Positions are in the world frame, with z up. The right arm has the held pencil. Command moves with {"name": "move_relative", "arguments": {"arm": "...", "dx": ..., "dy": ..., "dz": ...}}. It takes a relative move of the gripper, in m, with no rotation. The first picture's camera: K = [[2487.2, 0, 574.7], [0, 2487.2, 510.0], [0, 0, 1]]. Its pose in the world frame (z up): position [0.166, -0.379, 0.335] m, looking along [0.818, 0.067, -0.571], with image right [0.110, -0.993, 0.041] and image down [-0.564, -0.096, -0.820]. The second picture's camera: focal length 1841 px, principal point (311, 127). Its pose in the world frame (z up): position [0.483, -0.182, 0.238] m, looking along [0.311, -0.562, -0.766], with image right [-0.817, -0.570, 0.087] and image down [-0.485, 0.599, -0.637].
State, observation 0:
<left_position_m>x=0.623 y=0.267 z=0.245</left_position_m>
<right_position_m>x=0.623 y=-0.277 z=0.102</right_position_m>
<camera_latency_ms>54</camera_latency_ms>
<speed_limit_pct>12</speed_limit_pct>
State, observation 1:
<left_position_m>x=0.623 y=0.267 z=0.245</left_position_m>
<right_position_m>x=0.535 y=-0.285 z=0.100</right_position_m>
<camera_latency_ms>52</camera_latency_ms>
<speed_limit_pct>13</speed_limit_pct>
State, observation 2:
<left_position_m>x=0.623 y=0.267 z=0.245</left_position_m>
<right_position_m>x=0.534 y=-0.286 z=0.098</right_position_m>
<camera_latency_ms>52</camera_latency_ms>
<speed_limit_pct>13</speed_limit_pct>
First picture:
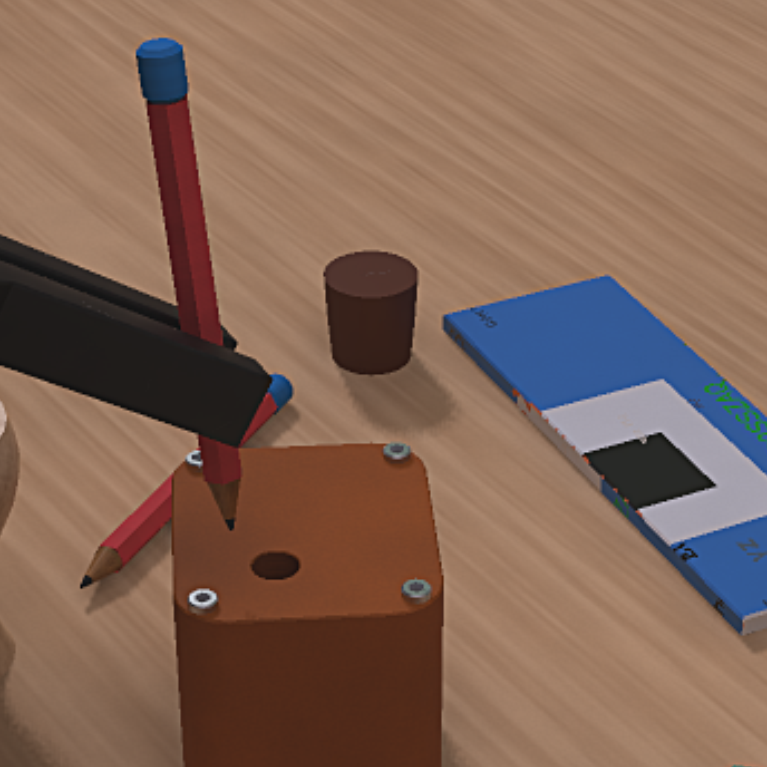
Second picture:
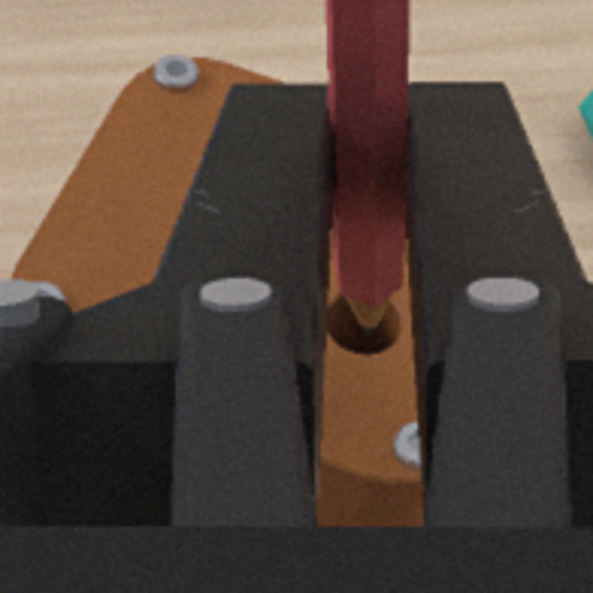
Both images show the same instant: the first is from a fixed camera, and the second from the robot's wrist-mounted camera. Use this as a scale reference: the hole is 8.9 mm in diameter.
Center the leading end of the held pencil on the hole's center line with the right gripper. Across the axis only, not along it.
{"name": "move_relative", "arguments": {"arm": "right", "dx": 0.004, "dy": -0.007, "dz": 0.000}}
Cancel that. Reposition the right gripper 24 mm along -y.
{"name": "move_relative", "arguments": {"arm": "right", "dx": 0.000, "dy": -0.024, "dz": 0.000}}
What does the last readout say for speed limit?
13%
